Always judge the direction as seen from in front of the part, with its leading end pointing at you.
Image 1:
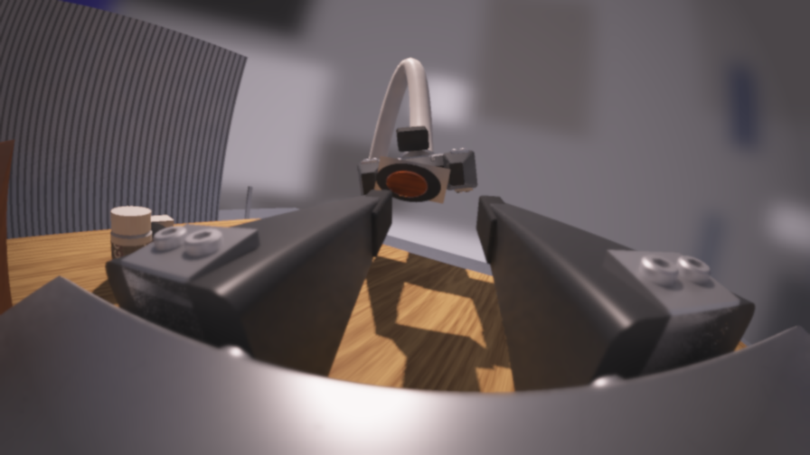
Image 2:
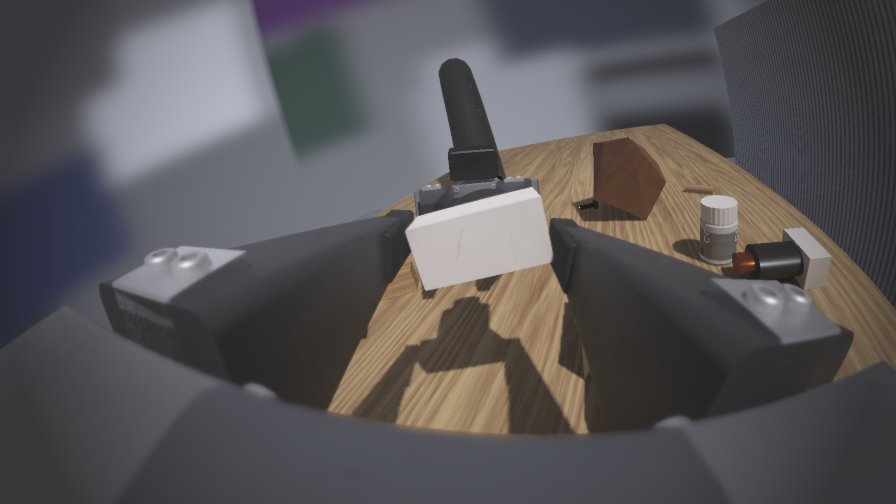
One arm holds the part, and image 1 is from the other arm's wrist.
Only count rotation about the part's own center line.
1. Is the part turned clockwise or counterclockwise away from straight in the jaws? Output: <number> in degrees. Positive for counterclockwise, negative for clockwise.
-18
